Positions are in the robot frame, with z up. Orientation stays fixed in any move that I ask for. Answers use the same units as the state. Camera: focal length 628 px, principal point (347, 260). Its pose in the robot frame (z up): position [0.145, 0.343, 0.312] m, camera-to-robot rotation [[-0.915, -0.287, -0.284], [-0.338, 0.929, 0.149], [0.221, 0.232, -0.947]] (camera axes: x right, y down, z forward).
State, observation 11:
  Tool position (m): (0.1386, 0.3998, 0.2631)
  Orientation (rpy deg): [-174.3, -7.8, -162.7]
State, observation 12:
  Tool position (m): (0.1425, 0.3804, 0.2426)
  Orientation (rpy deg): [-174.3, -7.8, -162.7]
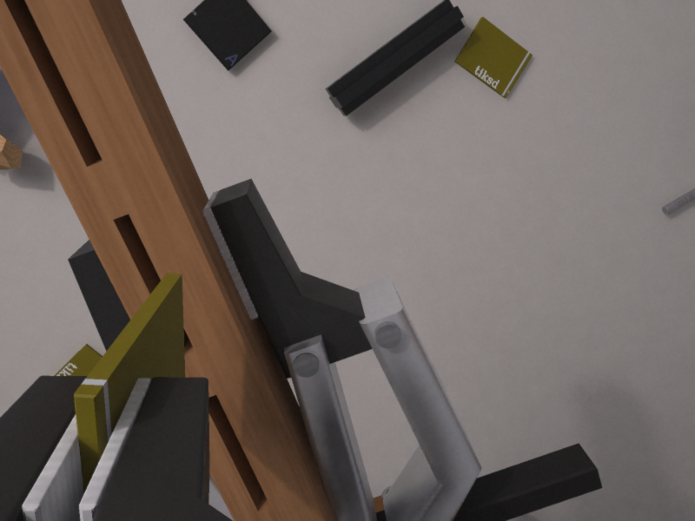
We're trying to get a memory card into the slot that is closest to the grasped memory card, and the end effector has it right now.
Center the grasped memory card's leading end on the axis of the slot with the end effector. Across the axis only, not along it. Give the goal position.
(0.1488, 0.3757, 0.2425)
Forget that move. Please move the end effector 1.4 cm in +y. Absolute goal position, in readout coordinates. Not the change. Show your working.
Now at (0.1425, 0.3804, 0.2426)
Move by (0.0000, 0.0140, 0.0000)
x: 0.1425 + 0.0000 = 0.1425
y: 0.3804 + 0.0140 = 0.3944
z: 0.2426 + 0.0000 = 0.2426
Answer: (0.1425, 0.3944, 0.2426)
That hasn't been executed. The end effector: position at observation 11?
(0.1386, 0.3998, 0.2631)
